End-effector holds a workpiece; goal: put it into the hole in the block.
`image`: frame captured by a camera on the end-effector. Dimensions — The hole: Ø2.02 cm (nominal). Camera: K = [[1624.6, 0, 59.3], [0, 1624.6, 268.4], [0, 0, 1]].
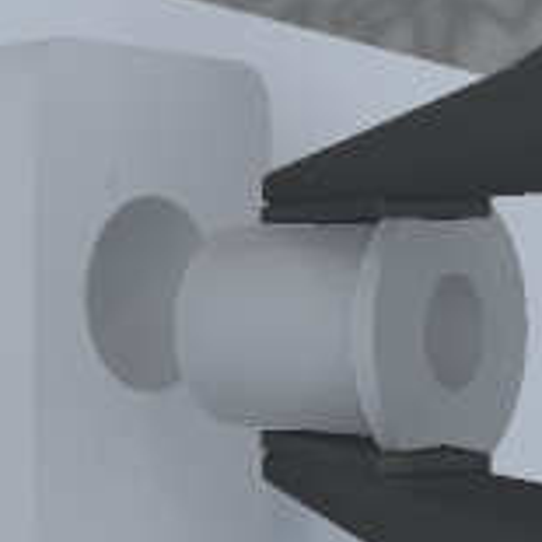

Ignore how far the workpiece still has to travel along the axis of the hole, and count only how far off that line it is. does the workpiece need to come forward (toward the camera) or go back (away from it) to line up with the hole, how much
back, 1 mm
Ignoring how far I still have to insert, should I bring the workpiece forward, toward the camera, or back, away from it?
I should bring it back.
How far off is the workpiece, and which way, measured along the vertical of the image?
3 mm toward the bottom
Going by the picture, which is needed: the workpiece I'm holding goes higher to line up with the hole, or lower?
higher
